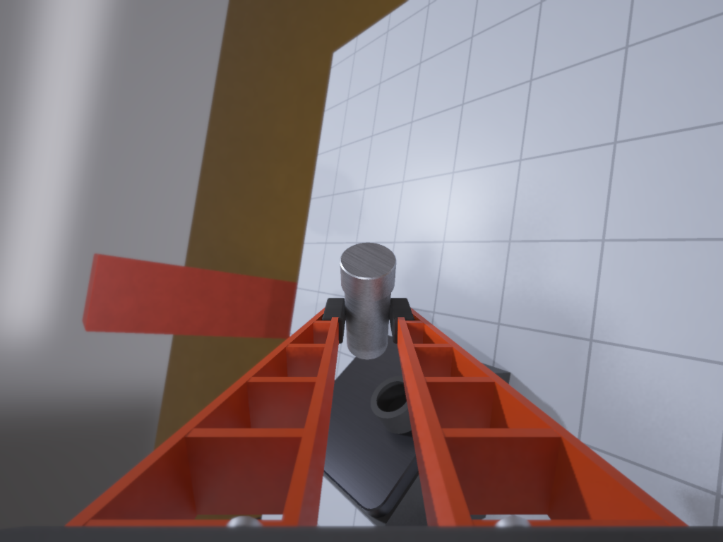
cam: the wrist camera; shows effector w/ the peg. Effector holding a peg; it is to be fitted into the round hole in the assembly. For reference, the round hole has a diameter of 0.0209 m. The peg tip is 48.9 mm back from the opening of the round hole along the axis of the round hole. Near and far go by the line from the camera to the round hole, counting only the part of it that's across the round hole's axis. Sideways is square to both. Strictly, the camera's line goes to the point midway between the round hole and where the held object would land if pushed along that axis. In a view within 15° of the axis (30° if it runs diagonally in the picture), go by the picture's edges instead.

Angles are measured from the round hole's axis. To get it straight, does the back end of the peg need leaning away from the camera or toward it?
Away from the camera
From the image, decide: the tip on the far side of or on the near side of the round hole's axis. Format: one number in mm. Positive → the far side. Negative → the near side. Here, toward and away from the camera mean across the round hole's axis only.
-10
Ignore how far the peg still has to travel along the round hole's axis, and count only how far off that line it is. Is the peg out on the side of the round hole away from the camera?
No
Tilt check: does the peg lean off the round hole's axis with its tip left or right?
Left
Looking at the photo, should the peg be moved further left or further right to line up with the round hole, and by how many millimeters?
Further left, 5 mm
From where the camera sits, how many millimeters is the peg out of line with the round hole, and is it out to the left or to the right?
5 mm, to the right
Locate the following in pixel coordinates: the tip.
(367, 342)
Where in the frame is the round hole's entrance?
(392, 396)
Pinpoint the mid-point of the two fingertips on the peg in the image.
(367, 308)
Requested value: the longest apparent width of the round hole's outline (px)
36 px
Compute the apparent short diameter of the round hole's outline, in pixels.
27 px
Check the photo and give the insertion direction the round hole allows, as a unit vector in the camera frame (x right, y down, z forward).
[0.45, 0.76, 0.47]
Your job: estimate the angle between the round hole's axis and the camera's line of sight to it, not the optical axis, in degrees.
45°
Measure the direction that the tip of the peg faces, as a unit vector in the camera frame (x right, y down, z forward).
[0.00, 0.73, 0.68]
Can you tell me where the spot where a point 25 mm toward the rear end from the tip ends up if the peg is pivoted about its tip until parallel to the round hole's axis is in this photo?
(342, 305)
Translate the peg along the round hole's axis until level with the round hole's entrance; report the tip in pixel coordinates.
(406, 402)
